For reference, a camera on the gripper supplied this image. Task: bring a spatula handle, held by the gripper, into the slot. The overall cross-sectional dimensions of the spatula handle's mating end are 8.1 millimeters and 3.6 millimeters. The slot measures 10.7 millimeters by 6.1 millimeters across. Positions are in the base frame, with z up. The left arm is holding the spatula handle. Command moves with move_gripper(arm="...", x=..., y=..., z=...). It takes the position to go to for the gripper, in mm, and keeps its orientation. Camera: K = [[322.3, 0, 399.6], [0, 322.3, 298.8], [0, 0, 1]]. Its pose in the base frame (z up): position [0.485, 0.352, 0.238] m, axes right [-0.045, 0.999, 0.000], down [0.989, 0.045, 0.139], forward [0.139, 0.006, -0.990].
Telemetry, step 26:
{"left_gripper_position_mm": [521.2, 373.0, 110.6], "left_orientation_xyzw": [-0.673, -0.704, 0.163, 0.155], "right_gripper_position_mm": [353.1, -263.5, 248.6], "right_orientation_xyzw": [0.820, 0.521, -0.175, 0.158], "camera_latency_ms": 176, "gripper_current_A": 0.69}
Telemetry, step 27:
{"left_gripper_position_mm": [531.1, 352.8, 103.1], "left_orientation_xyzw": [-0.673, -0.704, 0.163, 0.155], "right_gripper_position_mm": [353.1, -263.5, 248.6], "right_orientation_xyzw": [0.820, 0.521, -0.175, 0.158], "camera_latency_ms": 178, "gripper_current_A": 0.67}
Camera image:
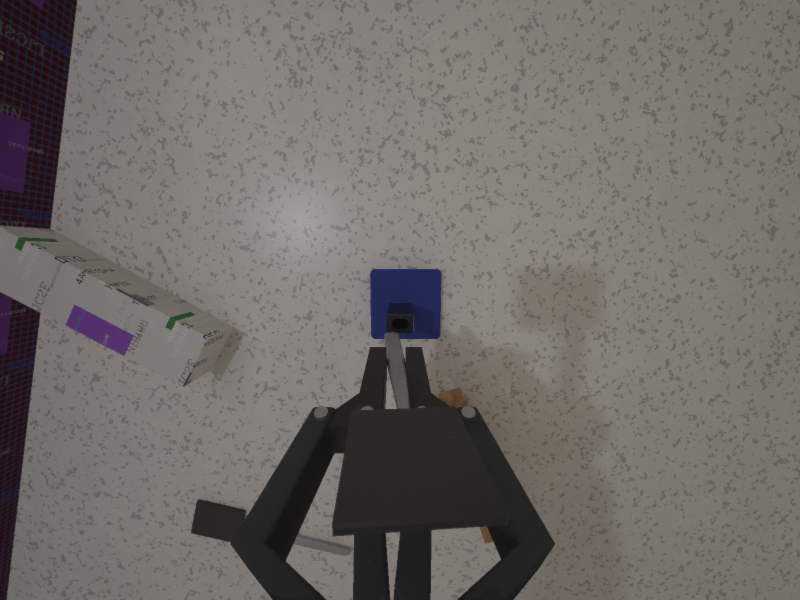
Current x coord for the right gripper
353.1
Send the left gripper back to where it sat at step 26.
move_gripper(arm="left", x=521.2, y=373.0, z=110.6)
